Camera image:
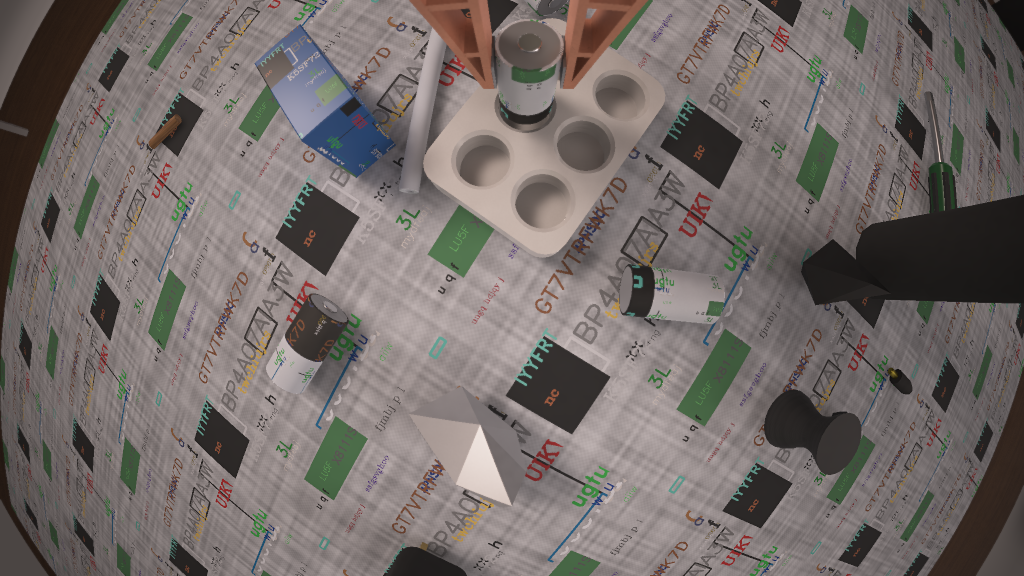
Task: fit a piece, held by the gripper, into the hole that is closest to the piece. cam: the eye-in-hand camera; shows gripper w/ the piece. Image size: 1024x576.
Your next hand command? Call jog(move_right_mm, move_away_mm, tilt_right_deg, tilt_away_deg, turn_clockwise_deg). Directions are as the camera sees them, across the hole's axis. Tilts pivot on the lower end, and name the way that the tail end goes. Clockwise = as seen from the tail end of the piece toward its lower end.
jog(-0.1, 0.2, 0, -1, 0)
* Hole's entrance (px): (525, 104)
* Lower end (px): (525, 101)
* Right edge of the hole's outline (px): (552, 106)
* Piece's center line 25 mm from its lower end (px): (527, 75)
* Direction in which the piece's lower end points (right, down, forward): [-0.03, 0.02, 1.00]
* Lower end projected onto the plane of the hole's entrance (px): (525, 105)
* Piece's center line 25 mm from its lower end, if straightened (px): (527, 76)
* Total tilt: 1°
